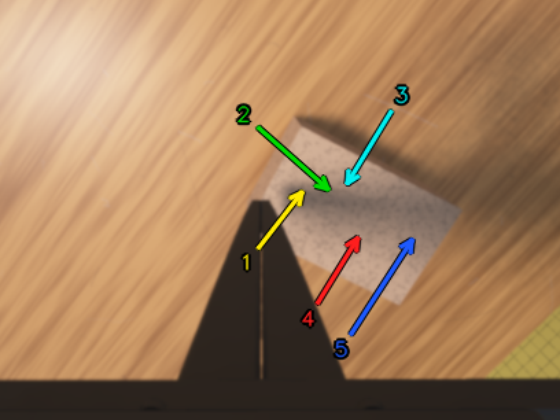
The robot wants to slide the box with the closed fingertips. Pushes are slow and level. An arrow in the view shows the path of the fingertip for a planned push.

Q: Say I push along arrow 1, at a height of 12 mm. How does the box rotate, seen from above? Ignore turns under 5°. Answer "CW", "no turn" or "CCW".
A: CW
